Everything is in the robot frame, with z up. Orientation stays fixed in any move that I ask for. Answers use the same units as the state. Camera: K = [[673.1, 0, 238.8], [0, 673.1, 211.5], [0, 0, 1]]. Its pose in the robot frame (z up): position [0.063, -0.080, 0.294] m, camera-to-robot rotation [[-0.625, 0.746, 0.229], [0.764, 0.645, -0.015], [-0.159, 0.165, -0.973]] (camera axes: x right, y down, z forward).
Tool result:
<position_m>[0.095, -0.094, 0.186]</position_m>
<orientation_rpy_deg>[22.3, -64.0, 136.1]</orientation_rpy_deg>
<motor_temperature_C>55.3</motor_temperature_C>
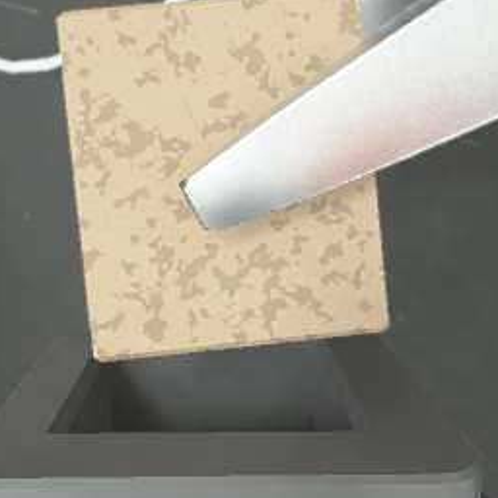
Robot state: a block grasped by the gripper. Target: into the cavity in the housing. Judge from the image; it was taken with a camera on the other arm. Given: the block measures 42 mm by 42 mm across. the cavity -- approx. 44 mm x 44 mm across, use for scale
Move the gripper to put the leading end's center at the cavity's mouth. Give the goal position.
[0.108, -0.091, 0.183]
